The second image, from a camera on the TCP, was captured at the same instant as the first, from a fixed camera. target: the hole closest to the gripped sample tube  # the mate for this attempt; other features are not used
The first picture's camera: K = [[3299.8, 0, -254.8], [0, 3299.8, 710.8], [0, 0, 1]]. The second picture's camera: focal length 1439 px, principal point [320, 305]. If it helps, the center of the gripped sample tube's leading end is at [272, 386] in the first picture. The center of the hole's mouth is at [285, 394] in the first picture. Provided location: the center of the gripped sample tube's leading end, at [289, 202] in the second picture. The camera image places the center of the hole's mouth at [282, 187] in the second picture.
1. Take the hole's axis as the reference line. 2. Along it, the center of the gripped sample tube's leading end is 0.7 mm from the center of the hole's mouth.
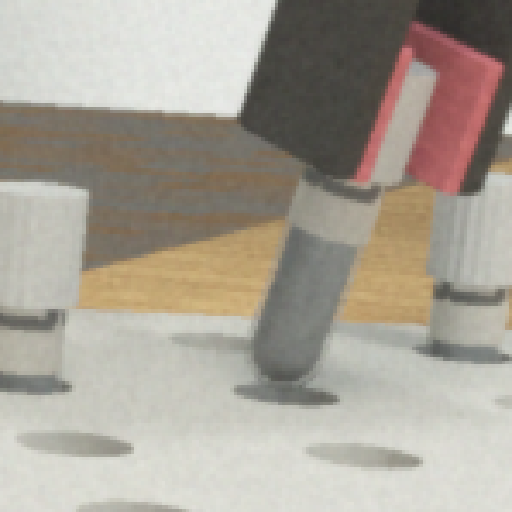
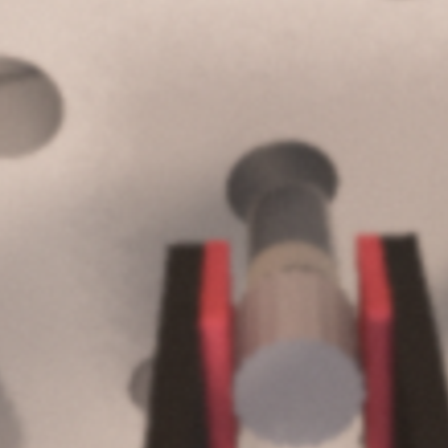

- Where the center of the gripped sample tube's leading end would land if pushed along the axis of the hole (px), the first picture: [271, 392]
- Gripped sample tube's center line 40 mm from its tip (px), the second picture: [297, 383]
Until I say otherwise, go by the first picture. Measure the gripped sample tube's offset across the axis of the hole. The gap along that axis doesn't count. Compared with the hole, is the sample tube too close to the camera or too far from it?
Too far
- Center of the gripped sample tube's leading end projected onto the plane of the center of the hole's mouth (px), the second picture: [288, 198]
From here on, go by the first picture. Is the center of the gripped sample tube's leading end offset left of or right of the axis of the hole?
Left
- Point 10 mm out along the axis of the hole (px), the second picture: [294, 238]
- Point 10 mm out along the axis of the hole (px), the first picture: [295, 314]
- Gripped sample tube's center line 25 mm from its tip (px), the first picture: [339, 195]
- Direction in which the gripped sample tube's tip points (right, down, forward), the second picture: [-0.04, -0.49, 0.87]
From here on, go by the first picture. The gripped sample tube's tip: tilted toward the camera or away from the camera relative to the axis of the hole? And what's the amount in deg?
Away, 4°
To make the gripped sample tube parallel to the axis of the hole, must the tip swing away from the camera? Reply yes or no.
No
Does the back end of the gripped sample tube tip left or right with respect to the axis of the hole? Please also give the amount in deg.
Right, 12°
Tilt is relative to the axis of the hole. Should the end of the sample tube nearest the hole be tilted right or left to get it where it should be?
right
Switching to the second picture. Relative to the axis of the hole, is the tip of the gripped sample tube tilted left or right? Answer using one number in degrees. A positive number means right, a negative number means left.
+5
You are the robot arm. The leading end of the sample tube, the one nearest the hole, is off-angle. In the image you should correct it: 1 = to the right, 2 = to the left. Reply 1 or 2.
2
